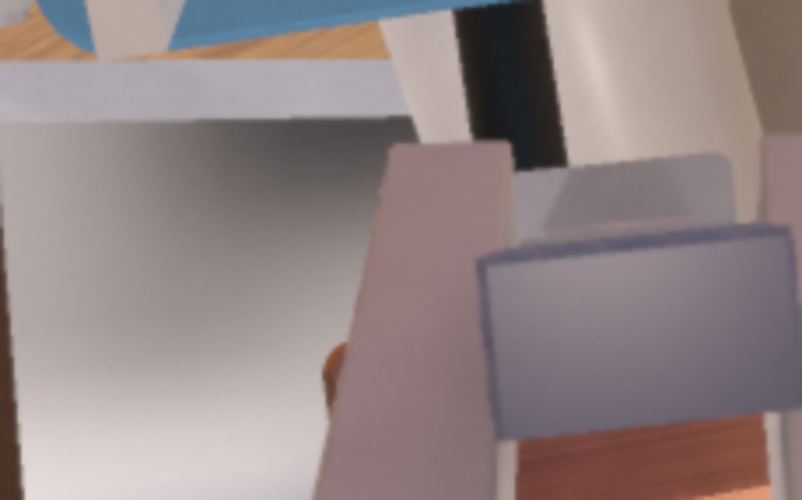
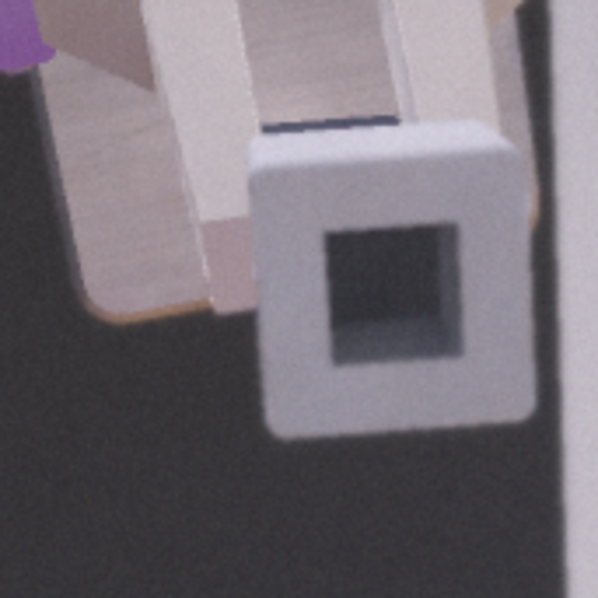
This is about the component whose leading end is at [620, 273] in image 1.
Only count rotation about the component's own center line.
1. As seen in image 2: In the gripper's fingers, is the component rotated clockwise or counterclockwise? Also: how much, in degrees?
Clockwise, 5°

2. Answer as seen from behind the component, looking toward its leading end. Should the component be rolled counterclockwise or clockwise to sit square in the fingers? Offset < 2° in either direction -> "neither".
Clockwise
